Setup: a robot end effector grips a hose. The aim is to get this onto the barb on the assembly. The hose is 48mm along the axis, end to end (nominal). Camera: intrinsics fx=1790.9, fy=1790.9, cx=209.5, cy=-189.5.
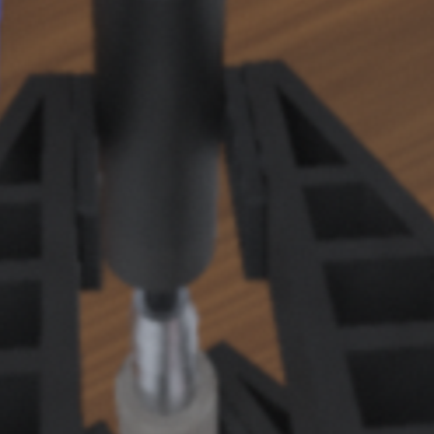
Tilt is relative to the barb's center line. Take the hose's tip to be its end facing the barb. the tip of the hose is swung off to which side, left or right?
left
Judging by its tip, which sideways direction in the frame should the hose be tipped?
Right
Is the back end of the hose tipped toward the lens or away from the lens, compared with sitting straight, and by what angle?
Away from the lens, 3°
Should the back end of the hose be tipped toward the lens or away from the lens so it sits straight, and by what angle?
Toward the lens, 3°
